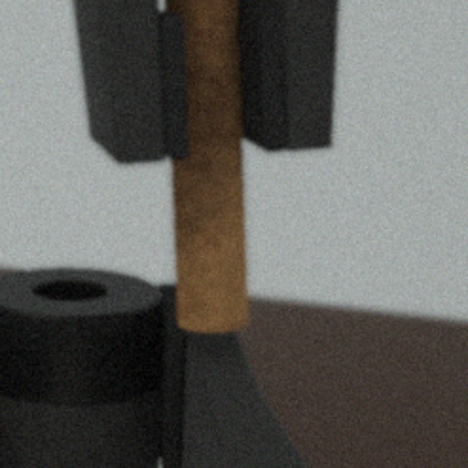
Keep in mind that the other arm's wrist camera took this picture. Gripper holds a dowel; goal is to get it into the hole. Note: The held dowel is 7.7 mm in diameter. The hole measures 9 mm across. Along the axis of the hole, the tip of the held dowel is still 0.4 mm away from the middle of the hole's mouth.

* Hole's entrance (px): (70, 289)
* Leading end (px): (213, 321)
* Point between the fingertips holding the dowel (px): (204, 141)
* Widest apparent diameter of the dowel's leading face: 71 px
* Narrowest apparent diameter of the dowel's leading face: 22 px
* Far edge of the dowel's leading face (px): (211, 311)
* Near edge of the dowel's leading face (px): (215, 332)
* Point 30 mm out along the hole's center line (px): (72, 41)
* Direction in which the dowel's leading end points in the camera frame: [0.06, 0.98, 0.16]
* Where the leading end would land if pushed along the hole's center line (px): (213, 325)
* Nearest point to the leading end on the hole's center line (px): (70, 286)
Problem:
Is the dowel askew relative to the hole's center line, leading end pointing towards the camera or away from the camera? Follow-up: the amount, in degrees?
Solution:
1° away
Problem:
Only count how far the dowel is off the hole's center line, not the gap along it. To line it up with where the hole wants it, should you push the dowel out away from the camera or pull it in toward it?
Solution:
Push out
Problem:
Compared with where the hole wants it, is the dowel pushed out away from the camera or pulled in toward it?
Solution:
Pulled in
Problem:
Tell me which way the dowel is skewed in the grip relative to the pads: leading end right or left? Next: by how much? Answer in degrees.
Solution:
0°
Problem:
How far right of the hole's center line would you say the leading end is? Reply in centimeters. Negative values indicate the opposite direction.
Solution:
1.6
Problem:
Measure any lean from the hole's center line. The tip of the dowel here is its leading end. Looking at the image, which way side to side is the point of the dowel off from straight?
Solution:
Right
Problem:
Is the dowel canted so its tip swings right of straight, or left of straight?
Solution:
Right
